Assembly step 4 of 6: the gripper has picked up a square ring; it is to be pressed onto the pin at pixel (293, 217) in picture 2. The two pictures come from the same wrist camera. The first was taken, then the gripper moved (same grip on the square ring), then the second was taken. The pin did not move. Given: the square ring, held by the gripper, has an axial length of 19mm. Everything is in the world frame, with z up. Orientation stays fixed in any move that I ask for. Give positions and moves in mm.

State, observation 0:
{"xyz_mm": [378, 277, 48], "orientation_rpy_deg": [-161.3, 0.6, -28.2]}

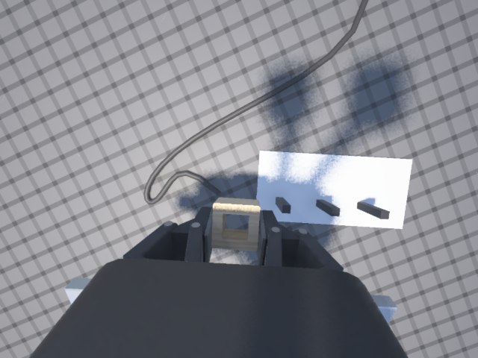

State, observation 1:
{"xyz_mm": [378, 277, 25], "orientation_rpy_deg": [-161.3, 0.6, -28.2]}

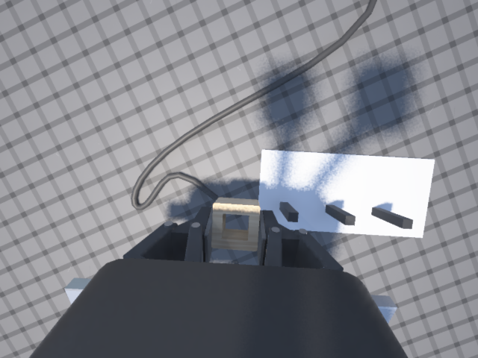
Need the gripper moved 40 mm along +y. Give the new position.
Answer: [378, 317, 25]
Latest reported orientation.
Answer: [-161.3, 0.6, -28.2]
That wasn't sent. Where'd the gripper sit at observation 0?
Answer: [378, 277, 48]
